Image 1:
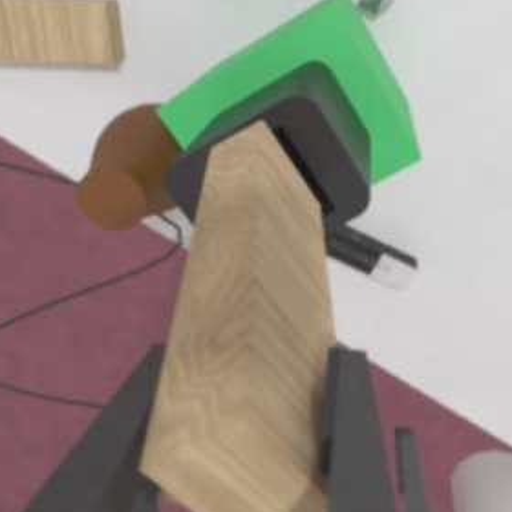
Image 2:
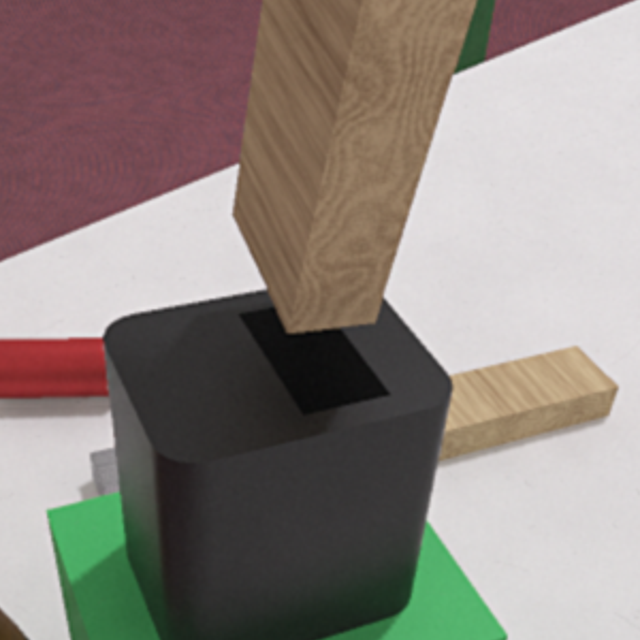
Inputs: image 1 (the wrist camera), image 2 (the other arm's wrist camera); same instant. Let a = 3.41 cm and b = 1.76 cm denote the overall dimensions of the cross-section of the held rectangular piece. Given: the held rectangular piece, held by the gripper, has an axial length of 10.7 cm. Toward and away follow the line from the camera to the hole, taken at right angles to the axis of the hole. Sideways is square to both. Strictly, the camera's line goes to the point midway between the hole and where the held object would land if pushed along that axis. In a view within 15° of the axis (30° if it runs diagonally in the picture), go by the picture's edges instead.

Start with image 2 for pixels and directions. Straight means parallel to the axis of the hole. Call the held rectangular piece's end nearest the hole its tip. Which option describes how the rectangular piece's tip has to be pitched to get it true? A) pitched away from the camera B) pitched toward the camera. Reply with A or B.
B

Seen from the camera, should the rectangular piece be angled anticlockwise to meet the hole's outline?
Yes

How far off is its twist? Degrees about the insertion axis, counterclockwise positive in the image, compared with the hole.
-2

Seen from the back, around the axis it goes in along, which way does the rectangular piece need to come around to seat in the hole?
Counterclockwise

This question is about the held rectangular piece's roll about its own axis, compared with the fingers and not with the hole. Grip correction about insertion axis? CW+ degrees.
+29°

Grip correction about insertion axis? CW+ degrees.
+29°

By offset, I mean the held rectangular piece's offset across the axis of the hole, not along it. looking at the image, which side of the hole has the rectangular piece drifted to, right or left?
left

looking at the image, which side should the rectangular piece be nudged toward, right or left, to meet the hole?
right

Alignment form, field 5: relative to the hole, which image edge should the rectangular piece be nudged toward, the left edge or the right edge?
Right edge

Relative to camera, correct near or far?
Near

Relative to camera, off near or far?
Far

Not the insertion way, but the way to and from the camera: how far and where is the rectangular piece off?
7.3 mm too far from the camera

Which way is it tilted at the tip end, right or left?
left

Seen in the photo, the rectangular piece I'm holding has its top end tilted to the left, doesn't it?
No
